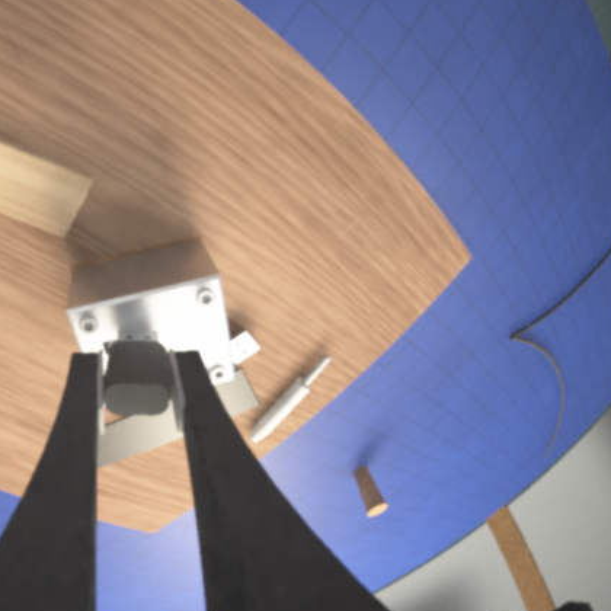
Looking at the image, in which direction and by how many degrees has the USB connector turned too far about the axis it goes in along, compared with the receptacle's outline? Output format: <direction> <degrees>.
clockwise 14
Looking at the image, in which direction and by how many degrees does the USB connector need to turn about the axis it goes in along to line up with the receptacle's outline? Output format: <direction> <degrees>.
counterclockwise 14
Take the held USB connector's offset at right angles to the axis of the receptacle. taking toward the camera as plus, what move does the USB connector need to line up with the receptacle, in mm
-3 mm
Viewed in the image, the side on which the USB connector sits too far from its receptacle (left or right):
Right
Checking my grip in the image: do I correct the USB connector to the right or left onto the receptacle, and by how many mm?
Left, 4 mm
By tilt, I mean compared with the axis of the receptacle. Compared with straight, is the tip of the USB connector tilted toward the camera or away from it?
The tip is tilted 9° away from the camera.
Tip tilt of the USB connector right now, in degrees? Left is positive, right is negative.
-3°
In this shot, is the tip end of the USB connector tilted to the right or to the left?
It's tilted to the right.
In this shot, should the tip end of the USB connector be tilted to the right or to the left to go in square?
It should be tilted to the left.
